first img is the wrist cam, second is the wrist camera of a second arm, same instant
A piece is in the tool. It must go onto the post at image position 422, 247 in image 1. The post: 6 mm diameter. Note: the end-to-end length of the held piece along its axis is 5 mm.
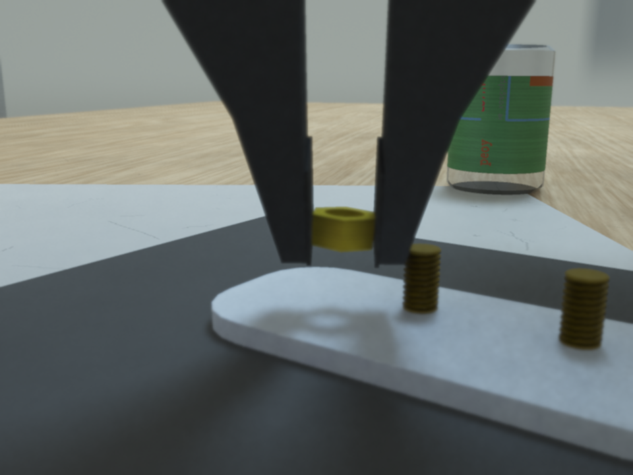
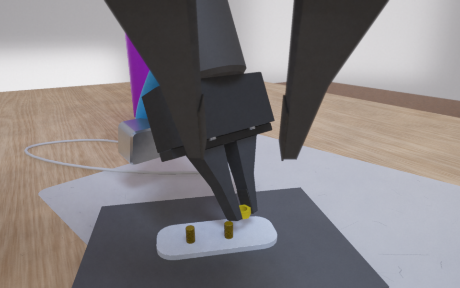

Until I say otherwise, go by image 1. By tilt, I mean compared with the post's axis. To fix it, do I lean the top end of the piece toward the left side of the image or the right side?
Left side
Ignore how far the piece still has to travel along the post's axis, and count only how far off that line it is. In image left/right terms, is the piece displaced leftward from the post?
Yes
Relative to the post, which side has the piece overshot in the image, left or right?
Left
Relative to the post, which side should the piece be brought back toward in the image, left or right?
Right
